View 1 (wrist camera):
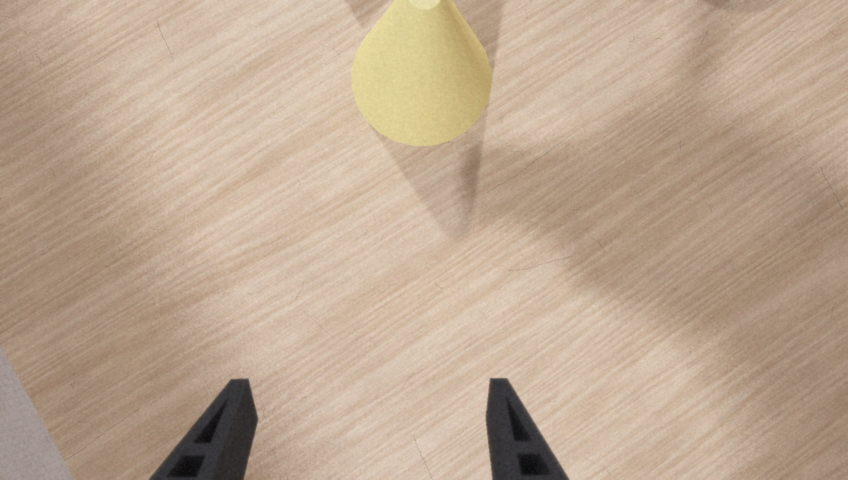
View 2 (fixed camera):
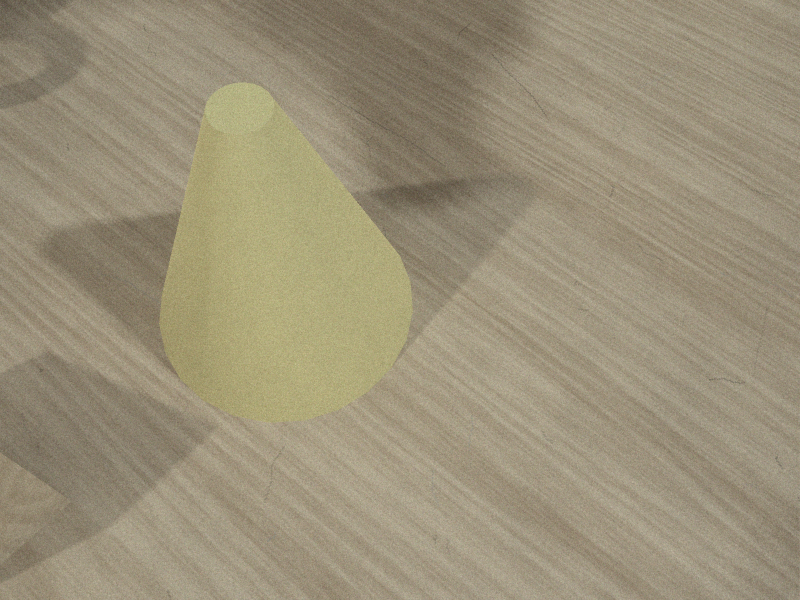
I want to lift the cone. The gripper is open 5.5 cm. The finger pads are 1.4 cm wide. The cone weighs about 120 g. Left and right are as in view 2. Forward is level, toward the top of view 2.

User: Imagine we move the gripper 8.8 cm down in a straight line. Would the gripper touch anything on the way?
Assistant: No.
